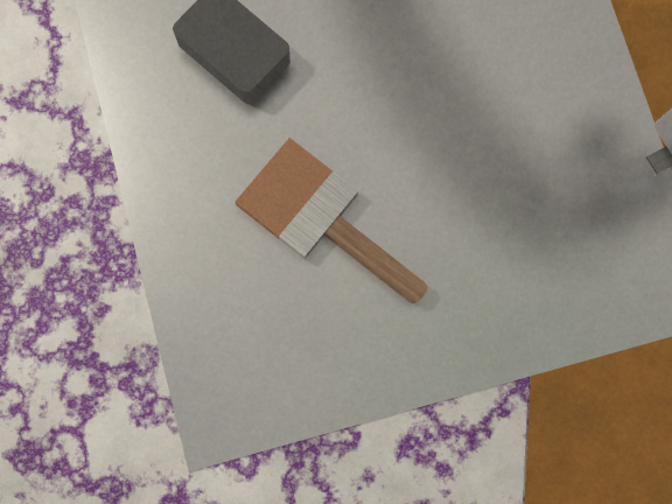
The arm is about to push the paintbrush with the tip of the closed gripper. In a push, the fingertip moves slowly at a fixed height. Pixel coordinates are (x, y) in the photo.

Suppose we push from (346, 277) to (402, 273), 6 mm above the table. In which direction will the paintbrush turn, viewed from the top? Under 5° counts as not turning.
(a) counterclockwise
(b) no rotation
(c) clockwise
a

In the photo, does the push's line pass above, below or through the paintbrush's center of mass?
Below it

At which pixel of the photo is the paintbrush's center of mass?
(321, 217)

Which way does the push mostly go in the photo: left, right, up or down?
right
